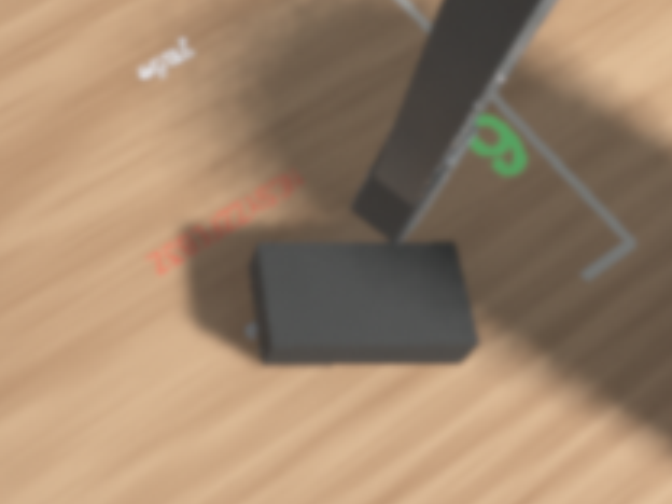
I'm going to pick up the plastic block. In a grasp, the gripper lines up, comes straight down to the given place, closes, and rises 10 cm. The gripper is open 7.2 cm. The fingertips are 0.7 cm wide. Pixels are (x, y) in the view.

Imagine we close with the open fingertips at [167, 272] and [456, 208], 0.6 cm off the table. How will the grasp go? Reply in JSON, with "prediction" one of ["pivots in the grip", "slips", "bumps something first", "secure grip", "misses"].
{"prediction": "slips"}
